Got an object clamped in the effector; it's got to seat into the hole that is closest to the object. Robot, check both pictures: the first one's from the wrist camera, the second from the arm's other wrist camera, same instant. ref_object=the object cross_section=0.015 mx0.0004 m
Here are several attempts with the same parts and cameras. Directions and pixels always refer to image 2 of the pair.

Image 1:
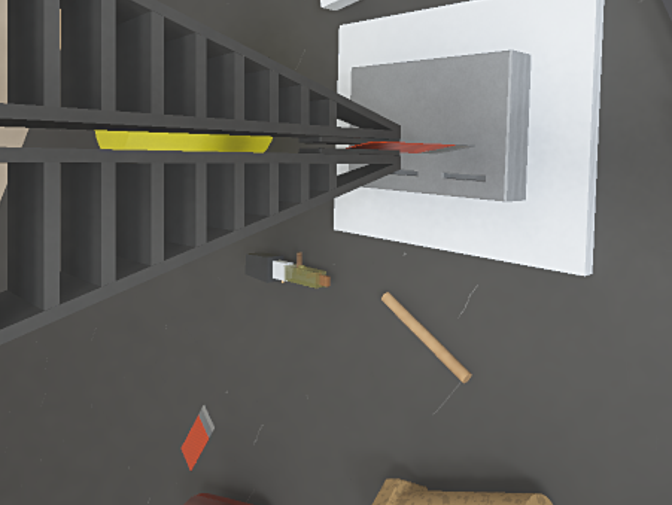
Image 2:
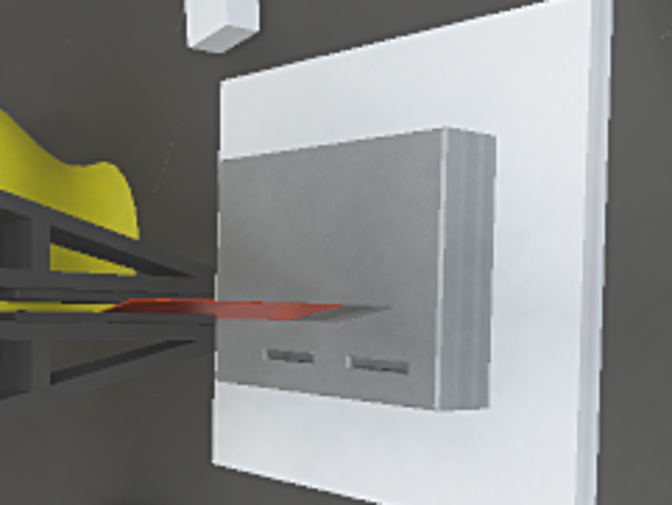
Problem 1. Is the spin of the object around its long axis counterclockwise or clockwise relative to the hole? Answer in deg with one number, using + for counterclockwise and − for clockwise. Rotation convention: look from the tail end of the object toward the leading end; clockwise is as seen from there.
10

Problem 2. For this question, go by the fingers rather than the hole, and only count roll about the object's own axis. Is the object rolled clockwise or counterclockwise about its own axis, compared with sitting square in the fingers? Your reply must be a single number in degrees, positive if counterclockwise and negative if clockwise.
8
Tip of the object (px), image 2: (364, 313)
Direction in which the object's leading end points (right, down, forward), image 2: [0.72, 0.00, 0.70]

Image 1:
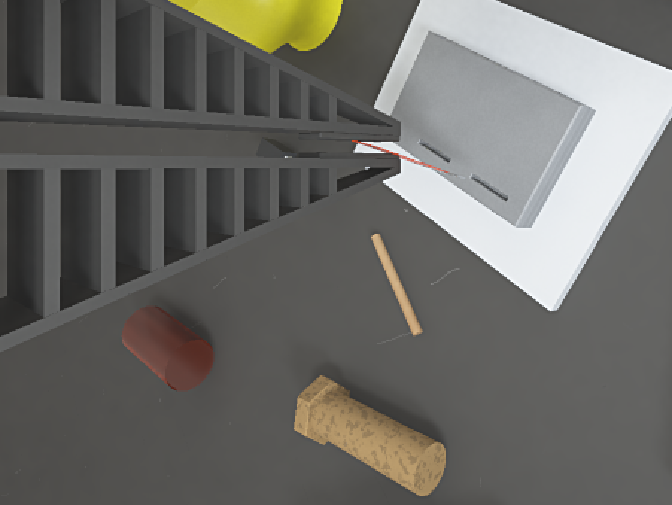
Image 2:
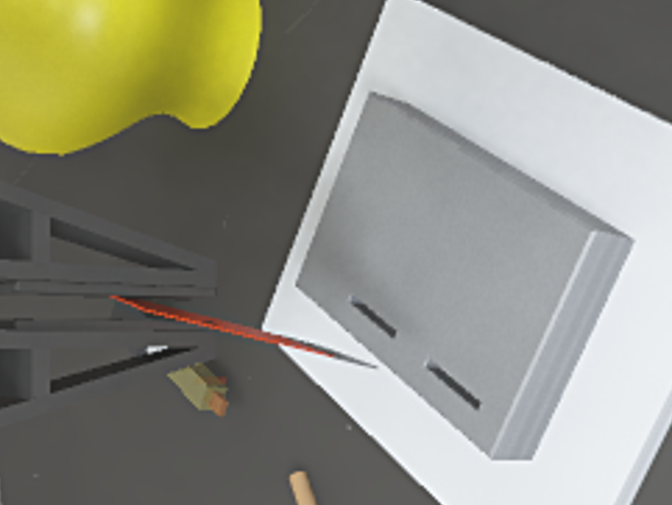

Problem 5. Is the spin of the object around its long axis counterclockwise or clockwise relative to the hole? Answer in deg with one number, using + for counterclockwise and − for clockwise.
15

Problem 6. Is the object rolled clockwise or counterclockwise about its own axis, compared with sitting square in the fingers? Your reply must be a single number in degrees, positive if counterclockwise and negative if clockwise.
-14
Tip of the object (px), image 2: (350, 357)
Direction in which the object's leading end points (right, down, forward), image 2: [0.62, 0.20, 0.76]

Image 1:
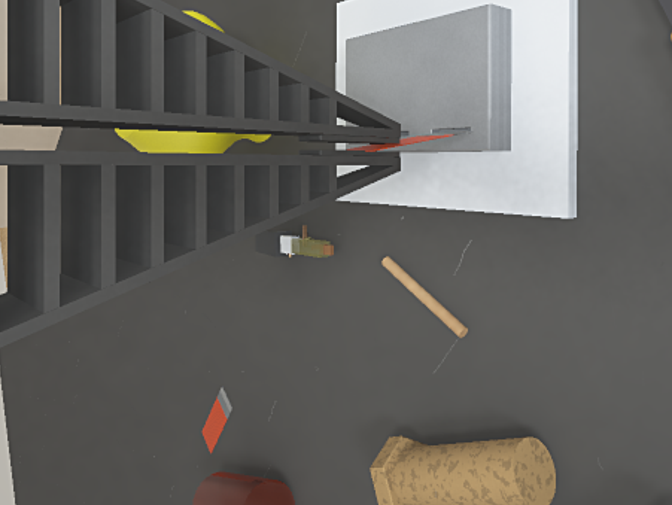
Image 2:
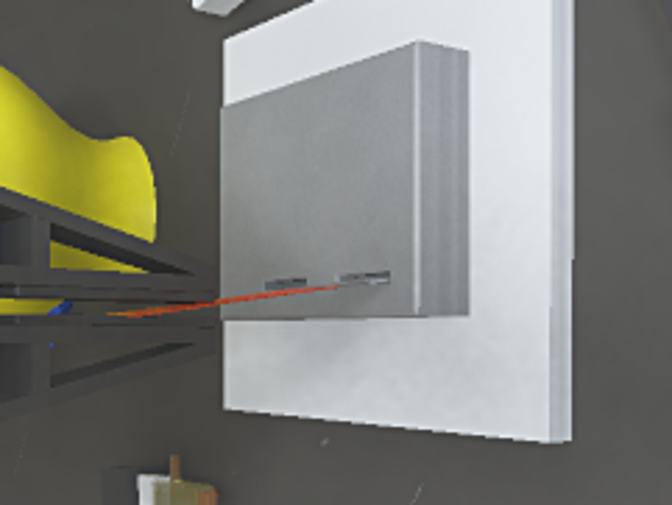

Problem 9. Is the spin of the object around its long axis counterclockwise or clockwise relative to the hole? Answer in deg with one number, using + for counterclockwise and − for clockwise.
0

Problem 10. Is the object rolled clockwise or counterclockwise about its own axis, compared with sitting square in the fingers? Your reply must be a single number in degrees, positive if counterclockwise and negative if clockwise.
0
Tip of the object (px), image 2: (360, 281)
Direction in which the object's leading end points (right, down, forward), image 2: [0.69, -0.15, 0.71]

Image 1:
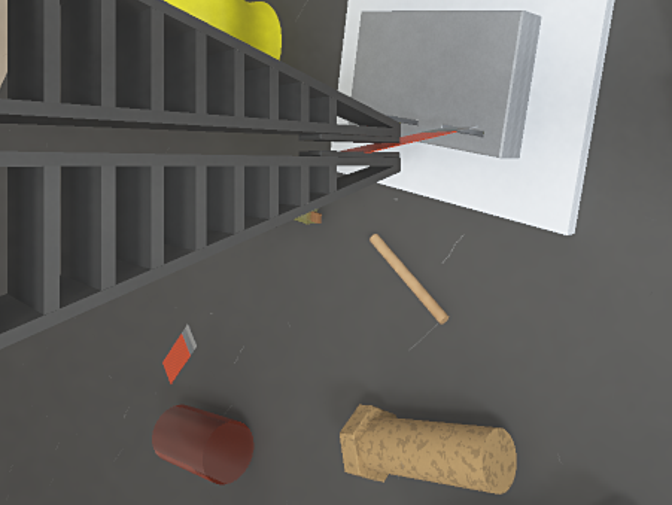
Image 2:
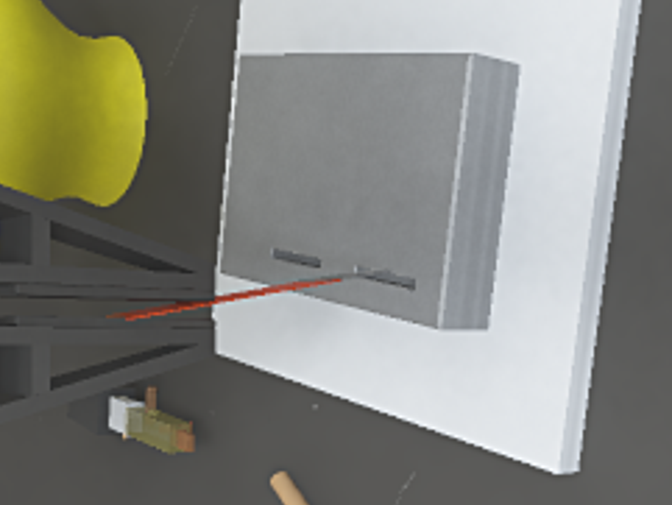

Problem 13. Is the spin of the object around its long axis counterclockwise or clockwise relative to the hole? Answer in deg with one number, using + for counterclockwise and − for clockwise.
10

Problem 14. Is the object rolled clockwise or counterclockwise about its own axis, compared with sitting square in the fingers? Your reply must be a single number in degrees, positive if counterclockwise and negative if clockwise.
0
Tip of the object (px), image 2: (367, 272)
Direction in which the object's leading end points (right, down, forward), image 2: [0.74, -0.19, 0.65]

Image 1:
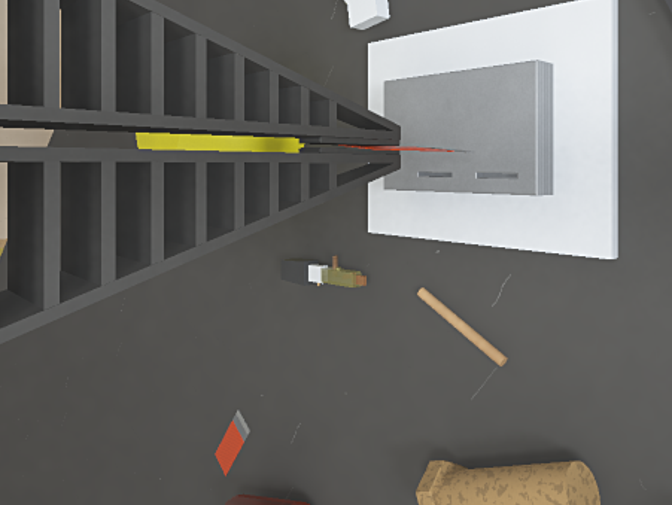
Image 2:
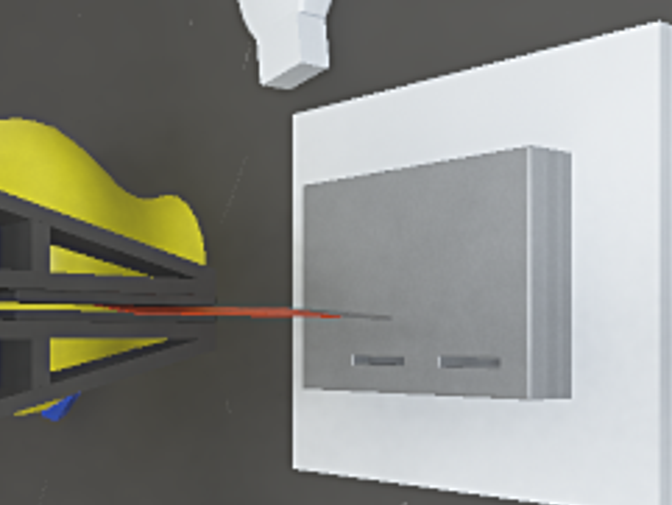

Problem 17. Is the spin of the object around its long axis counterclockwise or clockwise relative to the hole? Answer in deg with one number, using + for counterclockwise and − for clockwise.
-6

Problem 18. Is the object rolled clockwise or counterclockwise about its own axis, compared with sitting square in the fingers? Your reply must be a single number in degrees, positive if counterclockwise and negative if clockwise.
-6
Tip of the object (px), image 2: (363, 314)
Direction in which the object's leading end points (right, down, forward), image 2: [0.70, 0.00, 0.71]

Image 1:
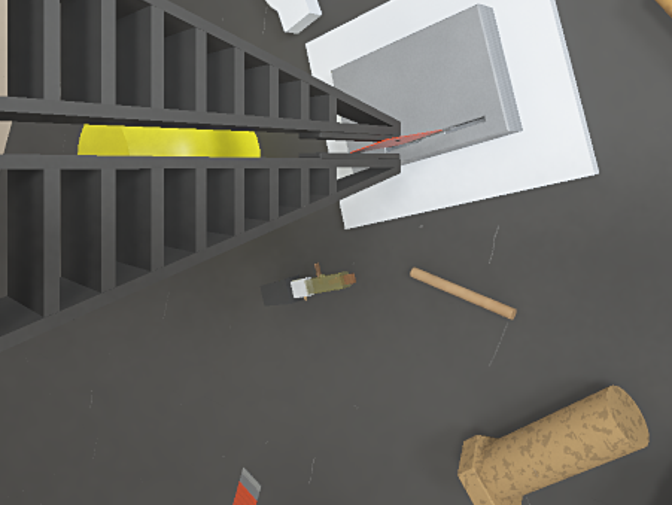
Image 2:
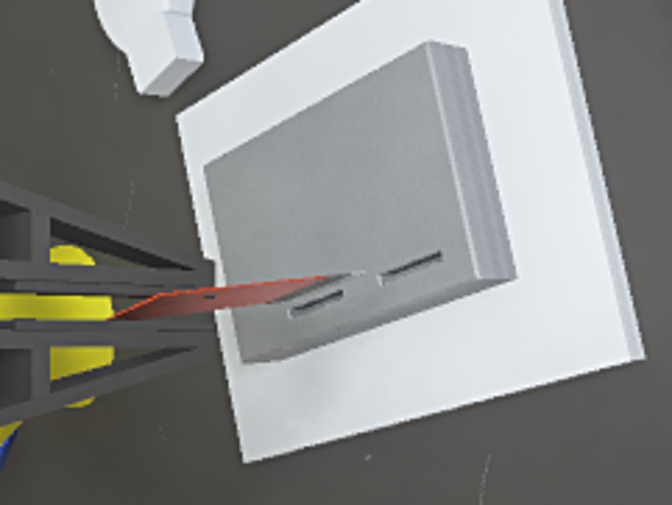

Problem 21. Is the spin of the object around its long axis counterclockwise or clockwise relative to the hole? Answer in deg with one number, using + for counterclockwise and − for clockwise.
2

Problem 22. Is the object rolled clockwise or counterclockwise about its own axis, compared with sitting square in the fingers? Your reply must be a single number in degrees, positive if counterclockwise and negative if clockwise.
16
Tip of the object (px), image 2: (333, 285)
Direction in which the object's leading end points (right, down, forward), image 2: [0.51, -0.12, 0.85]
